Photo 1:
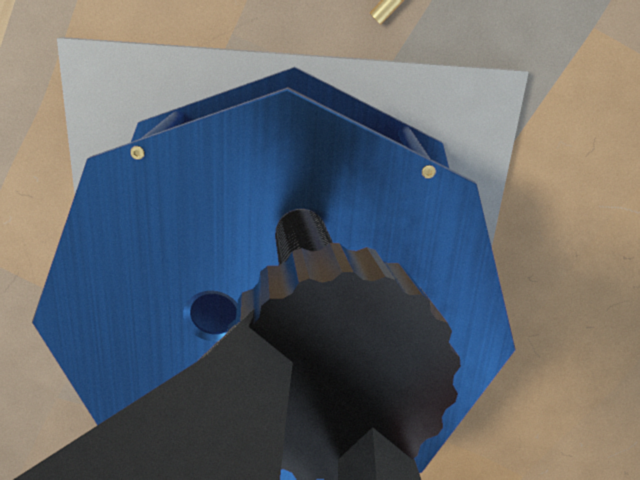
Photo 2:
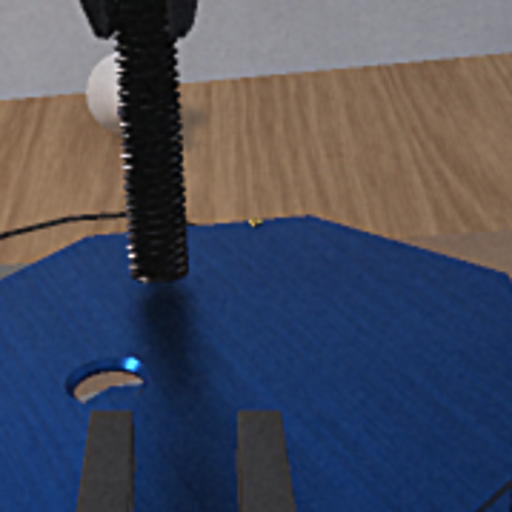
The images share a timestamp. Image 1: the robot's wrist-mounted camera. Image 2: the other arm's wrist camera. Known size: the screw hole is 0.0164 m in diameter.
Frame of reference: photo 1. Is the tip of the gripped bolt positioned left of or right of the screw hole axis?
right

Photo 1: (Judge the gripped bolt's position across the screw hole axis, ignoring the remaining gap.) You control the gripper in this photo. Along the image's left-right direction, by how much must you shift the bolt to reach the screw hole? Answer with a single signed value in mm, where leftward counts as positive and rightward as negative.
+21.3 mm

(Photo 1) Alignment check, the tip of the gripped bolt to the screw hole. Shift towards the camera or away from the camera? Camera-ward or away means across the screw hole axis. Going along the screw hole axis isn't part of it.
away

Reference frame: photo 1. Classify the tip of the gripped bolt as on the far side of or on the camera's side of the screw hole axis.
camera's side

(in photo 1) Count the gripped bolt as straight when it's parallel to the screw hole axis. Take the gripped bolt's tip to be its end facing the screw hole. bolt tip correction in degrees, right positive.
4.5

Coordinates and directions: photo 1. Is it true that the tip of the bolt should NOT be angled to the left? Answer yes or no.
yes

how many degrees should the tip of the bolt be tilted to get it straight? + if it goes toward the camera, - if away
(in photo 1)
+8.2°

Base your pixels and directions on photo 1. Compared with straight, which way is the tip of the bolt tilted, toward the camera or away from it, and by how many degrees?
Away from the camera, 8.2°
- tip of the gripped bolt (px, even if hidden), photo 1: (300, 232)
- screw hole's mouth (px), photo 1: (213, 316)
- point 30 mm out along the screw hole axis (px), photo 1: (195, 370)
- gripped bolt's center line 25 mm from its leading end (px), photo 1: (307, 257)
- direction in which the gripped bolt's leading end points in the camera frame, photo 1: [-0.11, -0.29, 0.95]
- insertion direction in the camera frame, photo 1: [0.00, -0.40, 0.92]
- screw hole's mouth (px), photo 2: (107, 380)
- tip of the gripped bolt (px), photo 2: (159, 275)
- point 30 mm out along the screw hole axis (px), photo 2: (89, 264)
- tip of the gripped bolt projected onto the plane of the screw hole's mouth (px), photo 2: (161, 288)
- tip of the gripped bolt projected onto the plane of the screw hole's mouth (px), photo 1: (300, 227)
